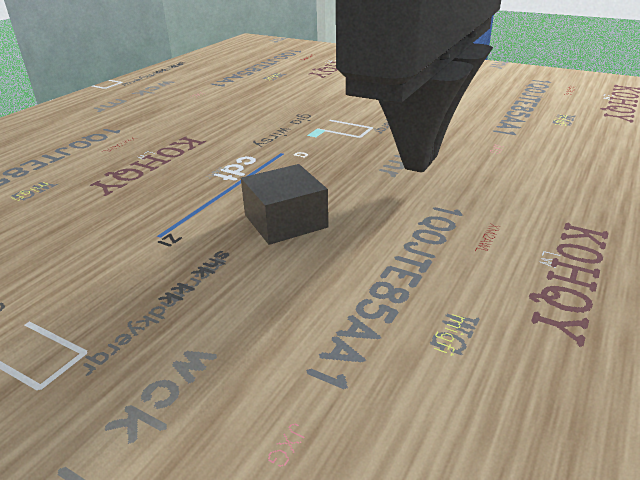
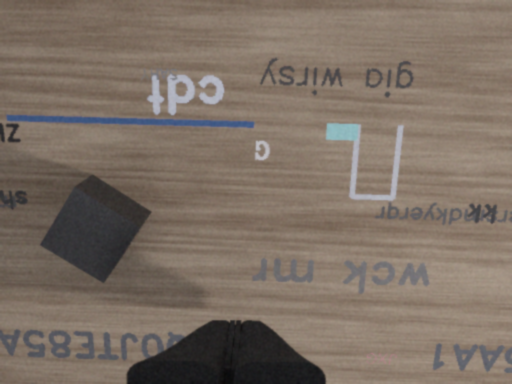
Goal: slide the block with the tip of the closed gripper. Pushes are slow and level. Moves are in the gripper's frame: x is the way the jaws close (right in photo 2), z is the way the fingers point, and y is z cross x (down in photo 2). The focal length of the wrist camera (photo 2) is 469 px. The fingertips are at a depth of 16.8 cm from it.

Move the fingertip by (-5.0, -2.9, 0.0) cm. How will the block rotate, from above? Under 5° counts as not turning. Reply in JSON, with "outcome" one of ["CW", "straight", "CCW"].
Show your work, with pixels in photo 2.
The push goes from (236, 329) to (87, 253).
In photo 2, it goes mostly left.
The center of mass is at (98, 227). Projected to the push's height, it's at (94, 231).
The push's line passes below the center of mass.
Pushing left, below the center of mass, turns it clockwise.
Answer: {"outcome": "CW"}

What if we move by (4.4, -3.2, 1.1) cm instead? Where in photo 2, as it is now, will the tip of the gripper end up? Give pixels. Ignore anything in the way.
(360, 233)

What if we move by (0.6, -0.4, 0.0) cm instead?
(252, 320)

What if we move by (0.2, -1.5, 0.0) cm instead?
(241, 291)
